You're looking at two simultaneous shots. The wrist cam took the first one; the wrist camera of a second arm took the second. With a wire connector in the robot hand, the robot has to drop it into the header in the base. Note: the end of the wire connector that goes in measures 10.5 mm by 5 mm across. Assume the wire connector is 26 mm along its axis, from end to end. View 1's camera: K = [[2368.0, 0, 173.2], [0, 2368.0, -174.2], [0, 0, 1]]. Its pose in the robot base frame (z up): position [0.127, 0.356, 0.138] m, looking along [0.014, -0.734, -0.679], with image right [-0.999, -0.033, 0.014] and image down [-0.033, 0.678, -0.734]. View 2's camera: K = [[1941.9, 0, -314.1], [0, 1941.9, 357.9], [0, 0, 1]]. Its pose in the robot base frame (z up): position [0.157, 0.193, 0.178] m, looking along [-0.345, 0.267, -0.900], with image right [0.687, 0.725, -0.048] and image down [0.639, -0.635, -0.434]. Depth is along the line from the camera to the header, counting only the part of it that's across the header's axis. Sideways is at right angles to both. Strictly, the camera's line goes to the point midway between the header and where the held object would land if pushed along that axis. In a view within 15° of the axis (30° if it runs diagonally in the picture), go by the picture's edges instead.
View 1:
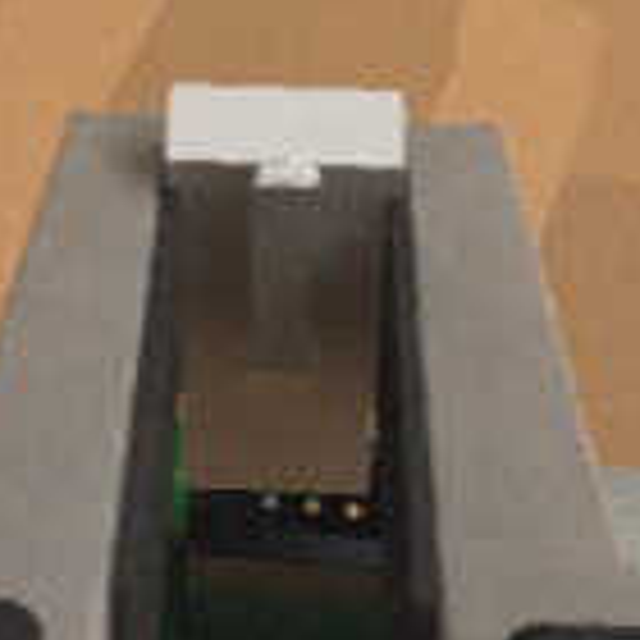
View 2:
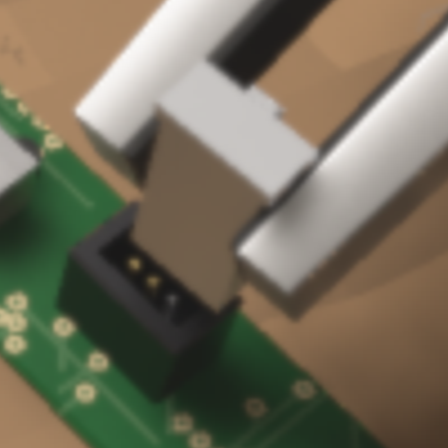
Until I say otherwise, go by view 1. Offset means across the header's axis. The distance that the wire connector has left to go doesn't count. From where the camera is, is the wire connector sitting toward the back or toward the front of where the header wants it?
front
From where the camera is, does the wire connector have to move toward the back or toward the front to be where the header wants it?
back
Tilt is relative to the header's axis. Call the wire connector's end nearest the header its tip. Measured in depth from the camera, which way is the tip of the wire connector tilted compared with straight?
Toward the camera
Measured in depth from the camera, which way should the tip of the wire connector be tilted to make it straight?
Away from the camera
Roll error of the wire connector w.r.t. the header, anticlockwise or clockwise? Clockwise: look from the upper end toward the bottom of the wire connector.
anticlockwise
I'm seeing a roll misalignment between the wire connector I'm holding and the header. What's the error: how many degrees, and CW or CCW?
4° CCW
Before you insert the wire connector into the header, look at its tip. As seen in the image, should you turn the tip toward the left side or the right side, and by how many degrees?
The left side, 2 degrees
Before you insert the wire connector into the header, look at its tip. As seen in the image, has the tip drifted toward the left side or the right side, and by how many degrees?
The right side, 2 degrees
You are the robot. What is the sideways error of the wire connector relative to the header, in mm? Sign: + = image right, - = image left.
-2.3 mm
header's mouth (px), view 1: [313, 492]
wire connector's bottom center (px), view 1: [275, 458]
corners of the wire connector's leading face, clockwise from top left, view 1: [186, 420], [366, 427], [367, 498], [182, 490]
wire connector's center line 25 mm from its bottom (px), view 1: [285, 145]
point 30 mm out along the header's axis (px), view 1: [345, 171]
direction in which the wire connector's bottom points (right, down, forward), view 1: [0.01, 0.80, 0.60]
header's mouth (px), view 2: [156, 273]
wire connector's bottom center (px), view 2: [192, 258]
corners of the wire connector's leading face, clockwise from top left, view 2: [130, 239], [167, 205], [254, 277], [217, 313]
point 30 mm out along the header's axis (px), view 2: [219, 98]
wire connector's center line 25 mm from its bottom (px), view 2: [233, 135]
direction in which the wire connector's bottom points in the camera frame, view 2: [0.11, 0.35, 0.93]
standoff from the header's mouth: 4.9 mm
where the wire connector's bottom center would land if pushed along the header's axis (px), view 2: [182, 283]
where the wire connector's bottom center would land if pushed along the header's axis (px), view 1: [272, 504]
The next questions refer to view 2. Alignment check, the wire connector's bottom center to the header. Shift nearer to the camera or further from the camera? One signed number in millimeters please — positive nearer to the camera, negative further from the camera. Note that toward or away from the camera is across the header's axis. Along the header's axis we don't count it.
-0.1
